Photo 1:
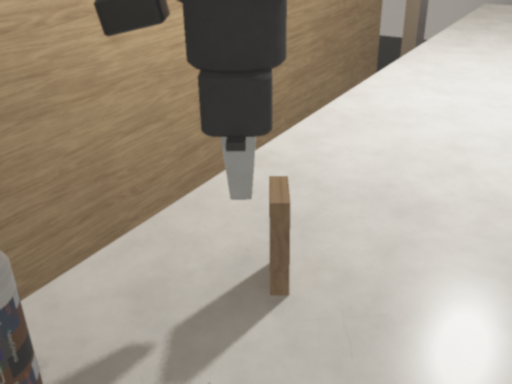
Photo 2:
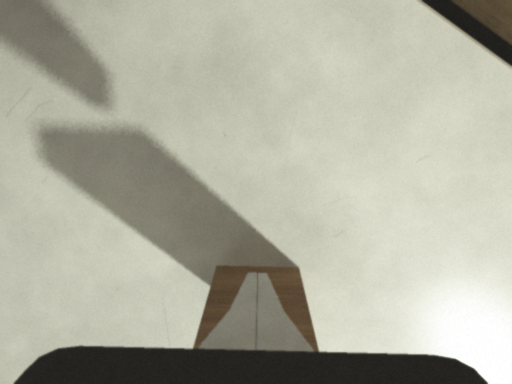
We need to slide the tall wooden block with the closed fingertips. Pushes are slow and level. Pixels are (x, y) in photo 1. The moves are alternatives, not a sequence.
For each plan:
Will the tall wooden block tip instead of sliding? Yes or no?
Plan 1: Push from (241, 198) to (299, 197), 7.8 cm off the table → Yes
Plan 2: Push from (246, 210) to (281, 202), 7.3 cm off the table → Yes
